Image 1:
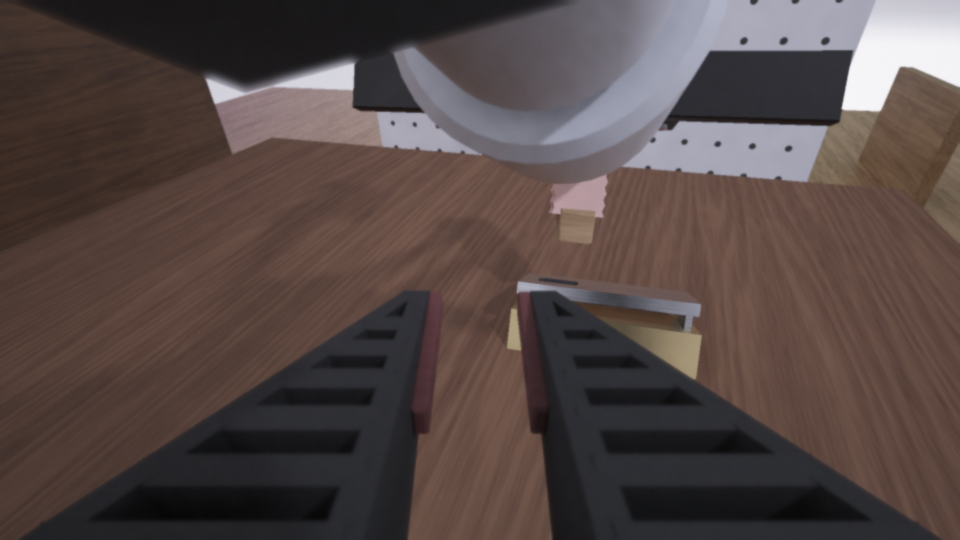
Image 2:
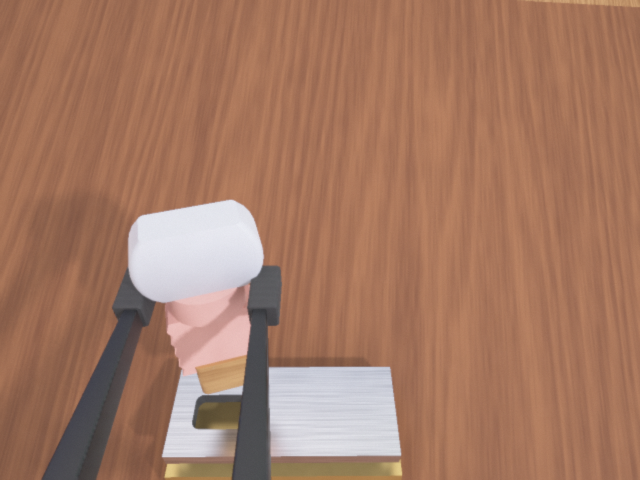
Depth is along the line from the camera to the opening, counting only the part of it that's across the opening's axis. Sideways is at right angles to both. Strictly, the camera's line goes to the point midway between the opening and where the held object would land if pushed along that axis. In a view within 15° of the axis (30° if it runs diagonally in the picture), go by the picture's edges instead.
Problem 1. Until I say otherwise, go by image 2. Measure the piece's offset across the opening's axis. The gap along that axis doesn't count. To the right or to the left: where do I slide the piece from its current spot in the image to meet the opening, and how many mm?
To the left, 5.7 mm

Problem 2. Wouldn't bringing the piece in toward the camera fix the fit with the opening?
Yes

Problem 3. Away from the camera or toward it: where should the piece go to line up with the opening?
Toward it

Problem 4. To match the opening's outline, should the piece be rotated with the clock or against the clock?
with

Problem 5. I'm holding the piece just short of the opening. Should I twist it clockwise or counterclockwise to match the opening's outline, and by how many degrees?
Clockwise, 16 degrees.

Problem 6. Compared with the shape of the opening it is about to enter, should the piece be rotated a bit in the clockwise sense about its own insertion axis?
Yes

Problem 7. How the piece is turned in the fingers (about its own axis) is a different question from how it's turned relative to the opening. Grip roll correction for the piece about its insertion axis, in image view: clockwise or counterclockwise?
clockwise

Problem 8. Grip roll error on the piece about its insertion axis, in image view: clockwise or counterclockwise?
counterclockwise

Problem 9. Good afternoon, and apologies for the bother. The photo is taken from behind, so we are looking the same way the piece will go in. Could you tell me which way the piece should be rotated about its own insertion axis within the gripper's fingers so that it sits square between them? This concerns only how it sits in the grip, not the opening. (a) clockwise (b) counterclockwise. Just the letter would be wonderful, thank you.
a
